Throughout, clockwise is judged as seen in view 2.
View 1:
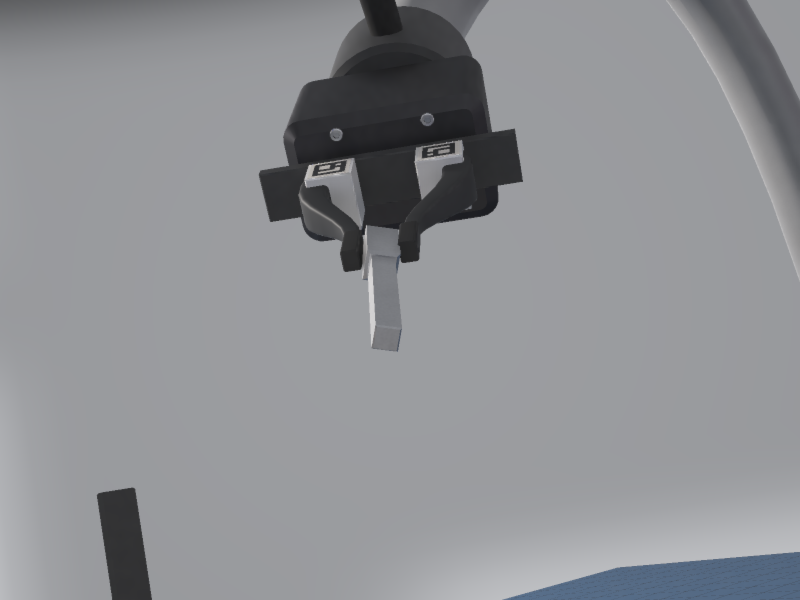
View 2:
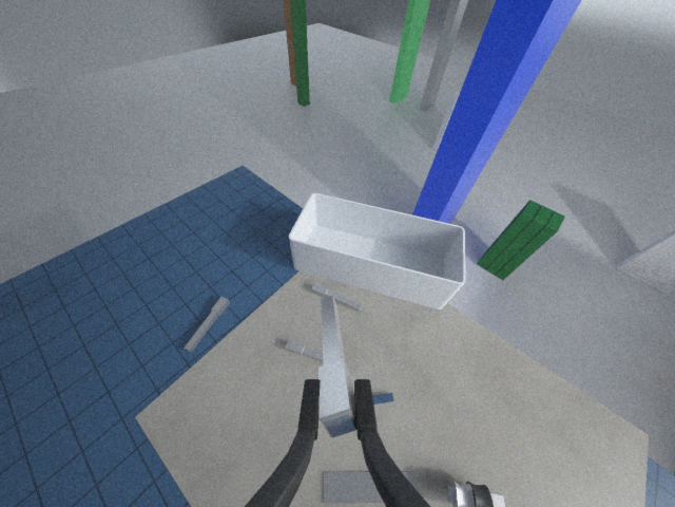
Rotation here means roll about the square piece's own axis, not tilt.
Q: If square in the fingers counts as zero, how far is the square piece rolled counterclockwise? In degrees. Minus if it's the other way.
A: 20

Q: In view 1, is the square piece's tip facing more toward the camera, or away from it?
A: toward
